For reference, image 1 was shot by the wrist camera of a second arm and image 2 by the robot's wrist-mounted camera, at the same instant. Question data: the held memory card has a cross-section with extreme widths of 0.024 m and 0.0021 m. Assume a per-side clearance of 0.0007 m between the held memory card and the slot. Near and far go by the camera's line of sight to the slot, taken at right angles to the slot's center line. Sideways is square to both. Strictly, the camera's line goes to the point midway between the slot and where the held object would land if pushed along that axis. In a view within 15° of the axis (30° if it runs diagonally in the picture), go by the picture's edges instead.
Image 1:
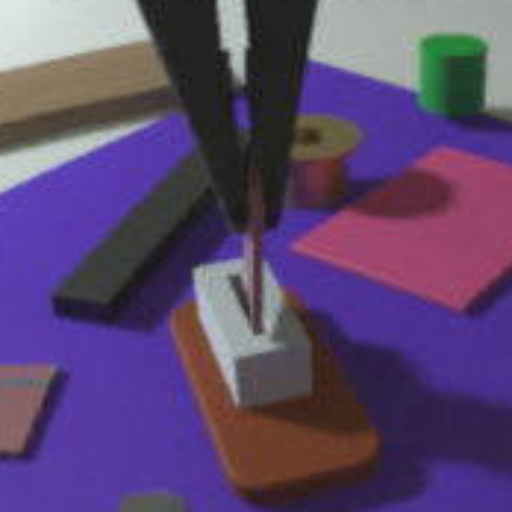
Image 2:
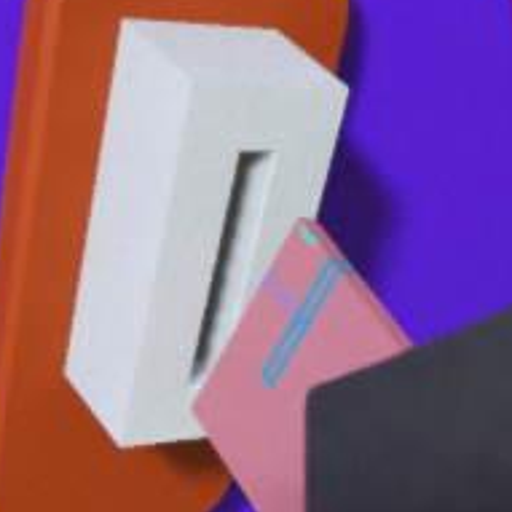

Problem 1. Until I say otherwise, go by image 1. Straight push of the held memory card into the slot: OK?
No. Tilt the held memory card's tail end 3.6 degrees left and 9.2 degrees away from the camera, pivoting on its leading end. Turn it 10.2 degrees counterclockwise, as seen from its tail end. Move the held memory card 1.2 mm left and 2.3 mm away from the camera. Then push it straight in.
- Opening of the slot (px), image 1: [248, 302]
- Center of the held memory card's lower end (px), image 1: [252, 293]
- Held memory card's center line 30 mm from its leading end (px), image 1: [253, 182]
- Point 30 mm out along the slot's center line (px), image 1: [238, 183]
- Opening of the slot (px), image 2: [229, 275]
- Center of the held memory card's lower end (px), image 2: [248, 316]
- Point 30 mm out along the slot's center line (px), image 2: [398, 451]
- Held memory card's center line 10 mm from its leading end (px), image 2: [298, 386]
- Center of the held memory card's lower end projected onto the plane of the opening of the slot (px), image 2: [230, 297]
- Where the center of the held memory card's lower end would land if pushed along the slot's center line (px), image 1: [253, 307]
